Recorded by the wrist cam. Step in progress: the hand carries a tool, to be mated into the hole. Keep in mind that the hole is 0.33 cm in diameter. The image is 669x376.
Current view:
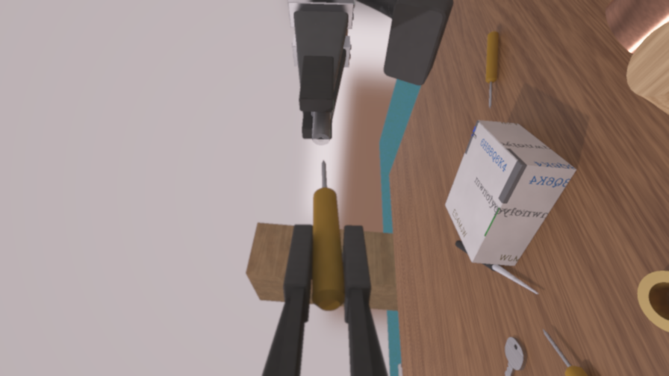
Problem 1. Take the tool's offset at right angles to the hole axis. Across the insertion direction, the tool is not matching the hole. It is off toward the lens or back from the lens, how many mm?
Toward the lens, 2.4 mm.
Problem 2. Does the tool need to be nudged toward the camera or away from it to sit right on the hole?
Away from it
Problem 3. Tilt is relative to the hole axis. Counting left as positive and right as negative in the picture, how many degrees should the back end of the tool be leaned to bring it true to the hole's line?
2°
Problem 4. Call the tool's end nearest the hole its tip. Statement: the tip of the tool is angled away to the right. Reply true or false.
false
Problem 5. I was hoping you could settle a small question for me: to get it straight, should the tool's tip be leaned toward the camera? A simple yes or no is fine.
Yes
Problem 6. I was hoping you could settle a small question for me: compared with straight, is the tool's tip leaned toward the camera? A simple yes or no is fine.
No
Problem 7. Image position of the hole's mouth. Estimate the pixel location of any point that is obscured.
(321, 139)
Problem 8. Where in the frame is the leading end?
(323, 159)
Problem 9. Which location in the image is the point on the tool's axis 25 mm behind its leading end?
(324, 189)
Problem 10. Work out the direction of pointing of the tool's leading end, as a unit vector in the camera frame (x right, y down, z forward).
[-0.04, -0.61, 0.79]
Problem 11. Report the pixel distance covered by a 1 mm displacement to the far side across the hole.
1.3
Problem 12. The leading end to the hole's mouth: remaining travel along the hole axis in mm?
16.1 mm
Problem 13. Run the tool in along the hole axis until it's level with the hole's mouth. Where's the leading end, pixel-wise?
(324, 136)
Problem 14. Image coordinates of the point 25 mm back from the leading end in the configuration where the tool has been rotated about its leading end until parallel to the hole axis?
(322, 201)
